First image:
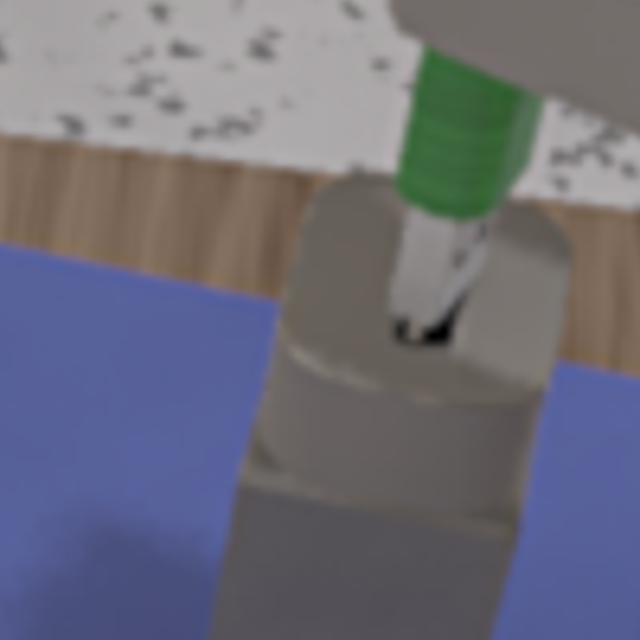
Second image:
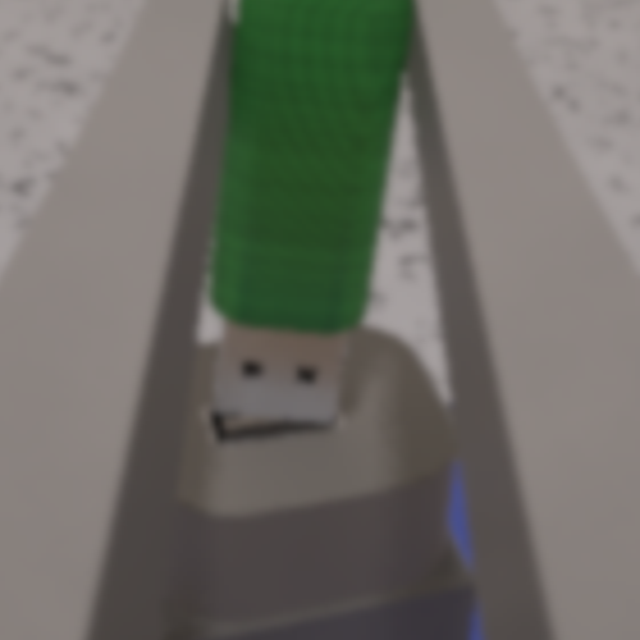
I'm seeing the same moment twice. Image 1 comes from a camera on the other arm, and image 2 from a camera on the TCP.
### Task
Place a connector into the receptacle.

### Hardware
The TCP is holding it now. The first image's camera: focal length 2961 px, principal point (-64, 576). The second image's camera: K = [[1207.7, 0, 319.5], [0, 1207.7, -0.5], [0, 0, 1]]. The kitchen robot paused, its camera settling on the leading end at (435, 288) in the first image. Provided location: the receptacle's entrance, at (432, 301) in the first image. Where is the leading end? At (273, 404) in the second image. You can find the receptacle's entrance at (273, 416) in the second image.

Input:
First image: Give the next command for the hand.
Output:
Tilt the connector's tail end 4.5° toward the viewer, pivoting on its leading end. Turn it 15.8° anticlockwise, as seen from its tail end. Then guide it straight in.
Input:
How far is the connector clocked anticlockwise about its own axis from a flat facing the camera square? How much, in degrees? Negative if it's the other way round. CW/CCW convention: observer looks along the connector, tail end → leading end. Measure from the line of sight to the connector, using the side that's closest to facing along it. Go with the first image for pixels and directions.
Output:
-15.7
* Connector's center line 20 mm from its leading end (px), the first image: (479, 98)
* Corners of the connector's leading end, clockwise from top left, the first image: (438, 248), (484, 265), (432, 330), (386, 312)
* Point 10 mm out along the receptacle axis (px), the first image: (452, 215)
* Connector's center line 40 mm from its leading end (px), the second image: (321, 38)
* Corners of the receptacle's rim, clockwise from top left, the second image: (206, 409), (325, 390), (339, 423), (216, 443)
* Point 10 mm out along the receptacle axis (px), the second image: (276, 334)
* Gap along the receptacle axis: 1 mm
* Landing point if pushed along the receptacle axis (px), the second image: (273, 416)
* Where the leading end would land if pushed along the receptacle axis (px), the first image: (432, 301)
